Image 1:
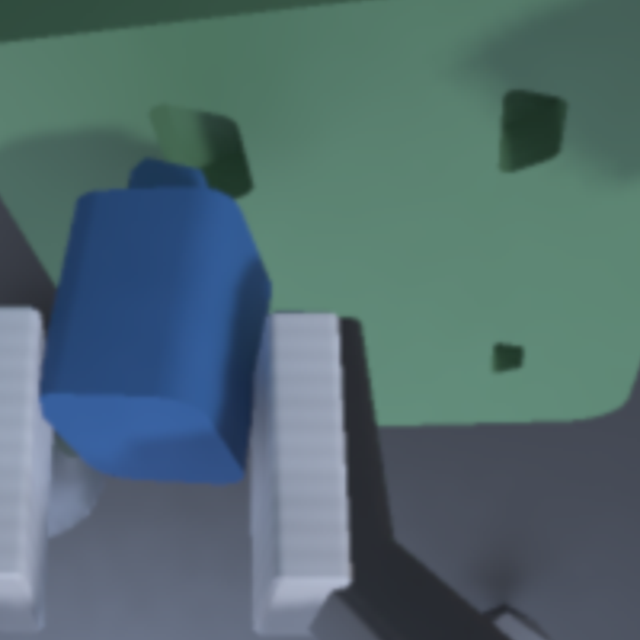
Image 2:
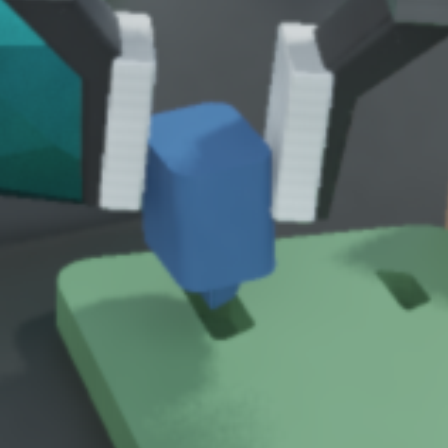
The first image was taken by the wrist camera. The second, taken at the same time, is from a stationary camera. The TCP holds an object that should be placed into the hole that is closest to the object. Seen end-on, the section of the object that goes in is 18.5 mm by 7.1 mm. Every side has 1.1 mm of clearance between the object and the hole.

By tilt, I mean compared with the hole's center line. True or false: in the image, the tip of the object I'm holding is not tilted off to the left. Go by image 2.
True

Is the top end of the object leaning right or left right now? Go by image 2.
Left

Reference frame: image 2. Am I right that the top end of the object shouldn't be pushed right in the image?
No

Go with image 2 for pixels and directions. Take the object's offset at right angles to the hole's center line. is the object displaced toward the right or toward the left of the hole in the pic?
toward the left

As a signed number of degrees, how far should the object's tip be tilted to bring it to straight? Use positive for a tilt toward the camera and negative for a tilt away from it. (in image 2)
+2°

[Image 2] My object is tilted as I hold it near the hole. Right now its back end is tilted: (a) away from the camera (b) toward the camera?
b

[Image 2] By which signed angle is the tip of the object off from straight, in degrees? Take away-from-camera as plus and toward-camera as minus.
+2°

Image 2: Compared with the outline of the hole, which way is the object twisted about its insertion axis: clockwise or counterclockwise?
It's twisted counterclockwise.

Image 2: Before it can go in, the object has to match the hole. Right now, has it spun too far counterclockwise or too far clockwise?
counterclockwise

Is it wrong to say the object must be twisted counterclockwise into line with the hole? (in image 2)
Yes
